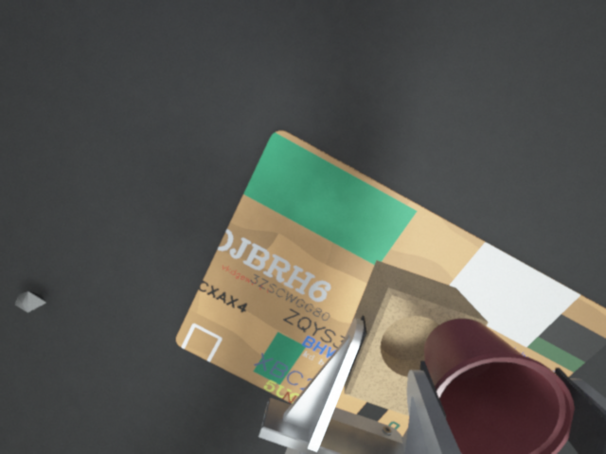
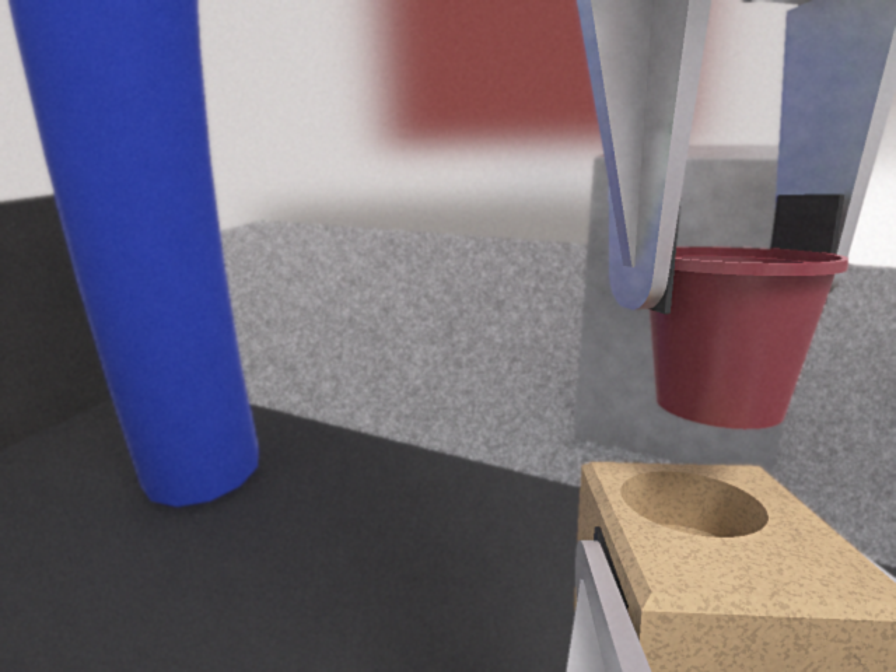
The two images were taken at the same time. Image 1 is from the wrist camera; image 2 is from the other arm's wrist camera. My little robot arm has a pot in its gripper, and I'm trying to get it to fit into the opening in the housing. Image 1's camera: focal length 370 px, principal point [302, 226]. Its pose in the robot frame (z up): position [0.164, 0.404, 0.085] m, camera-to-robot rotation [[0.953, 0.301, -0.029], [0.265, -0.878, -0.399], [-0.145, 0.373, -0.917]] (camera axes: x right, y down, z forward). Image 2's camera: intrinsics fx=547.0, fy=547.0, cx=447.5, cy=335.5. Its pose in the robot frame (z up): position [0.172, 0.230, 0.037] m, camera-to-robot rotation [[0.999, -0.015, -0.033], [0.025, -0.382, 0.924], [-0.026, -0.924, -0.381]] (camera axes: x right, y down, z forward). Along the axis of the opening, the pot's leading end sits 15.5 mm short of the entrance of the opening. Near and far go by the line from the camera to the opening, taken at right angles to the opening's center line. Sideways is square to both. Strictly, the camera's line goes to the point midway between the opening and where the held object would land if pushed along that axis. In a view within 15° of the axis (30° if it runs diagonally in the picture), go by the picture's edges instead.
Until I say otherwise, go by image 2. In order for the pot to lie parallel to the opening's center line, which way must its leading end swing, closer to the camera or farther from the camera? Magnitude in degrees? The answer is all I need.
Closer, 3°
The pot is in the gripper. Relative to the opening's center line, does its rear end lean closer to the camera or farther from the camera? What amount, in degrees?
Closer, 3°
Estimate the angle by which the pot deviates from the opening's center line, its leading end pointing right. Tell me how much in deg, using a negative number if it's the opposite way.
-1
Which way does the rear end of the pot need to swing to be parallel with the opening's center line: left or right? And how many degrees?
Left, 1°
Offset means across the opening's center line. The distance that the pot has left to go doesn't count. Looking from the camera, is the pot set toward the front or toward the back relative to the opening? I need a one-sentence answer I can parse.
It is set toward the back.
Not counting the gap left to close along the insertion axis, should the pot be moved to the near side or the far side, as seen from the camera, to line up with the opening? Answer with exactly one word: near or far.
near
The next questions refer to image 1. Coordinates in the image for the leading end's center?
[460, 350]
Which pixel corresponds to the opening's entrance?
[414, 347]
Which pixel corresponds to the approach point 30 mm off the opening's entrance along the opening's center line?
[436, 397]
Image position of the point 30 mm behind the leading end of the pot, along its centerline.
[497, 415]
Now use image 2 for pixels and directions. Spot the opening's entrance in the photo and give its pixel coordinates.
[691, 500]
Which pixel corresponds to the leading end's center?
[717, 406]
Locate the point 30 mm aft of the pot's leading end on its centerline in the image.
[734, 261]
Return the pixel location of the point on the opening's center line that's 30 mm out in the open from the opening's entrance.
[704, 349]
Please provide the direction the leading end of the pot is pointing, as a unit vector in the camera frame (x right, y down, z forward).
[0.00, 0.97, 0.24]
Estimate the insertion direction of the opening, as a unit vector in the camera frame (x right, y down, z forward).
[0.00, 0.98, 0.19]
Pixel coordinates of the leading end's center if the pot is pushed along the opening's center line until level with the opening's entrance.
[710, 475]
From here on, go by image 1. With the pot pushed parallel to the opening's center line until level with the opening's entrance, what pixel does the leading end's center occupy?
[446, 329]
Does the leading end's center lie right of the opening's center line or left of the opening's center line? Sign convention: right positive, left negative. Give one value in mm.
13.9
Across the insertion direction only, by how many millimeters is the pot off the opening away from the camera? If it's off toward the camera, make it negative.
-1.5 mm
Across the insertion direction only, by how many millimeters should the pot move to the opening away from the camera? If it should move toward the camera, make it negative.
+1.5 mm
